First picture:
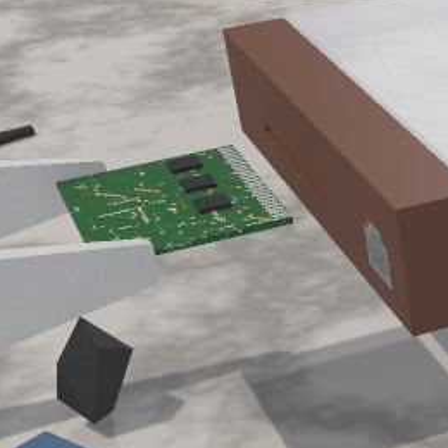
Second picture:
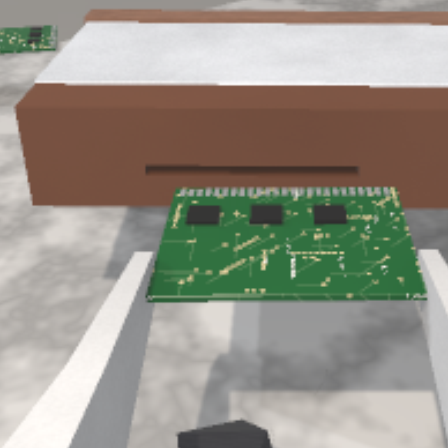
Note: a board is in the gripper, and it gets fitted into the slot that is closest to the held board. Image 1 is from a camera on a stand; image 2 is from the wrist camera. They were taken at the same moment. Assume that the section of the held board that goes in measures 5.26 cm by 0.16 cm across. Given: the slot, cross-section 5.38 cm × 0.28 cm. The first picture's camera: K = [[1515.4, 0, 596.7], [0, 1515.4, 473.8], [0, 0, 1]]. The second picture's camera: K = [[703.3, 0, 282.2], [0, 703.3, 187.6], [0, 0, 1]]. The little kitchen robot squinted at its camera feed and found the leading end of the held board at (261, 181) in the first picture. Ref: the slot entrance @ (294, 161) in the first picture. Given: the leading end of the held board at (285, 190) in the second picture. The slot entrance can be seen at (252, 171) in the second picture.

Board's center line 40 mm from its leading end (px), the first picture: (85, 220)
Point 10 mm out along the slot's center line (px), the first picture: (253, 170)
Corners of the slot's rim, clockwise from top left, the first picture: (263, 121), (327, 194), (329, 205), (265, 132)
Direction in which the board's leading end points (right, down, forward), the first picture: [0.90, -0.28, 0.33]
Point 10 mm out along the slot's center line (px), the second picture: (250, 190)
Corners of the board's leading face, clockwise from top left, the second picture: (178, 188), (393, 186), (392, 192), (179, 194)
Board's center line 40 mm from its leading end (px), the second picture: (286, 291)
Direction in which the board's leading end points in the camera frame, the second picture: [0.00, -0.48, 0.88]
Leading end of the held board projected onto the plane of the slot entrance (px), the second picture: (285, 170)
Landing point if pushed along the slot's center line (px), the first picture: (304, 172)
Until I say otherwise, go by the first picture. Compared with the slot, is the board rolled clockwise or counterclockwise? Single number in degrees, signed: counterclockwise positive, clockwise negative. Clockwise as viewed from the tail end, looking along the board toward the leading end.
1
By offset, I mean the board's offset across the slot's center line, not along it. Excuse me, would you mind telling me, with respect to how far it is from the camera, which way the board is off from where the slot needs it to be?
Too near the camera
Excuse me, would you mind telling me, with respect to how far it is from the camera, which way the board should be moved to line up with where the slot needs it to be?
Farther from the camera
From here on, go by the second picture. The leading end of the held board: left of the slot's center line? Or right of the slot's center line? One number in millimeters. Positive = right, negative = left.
8.4
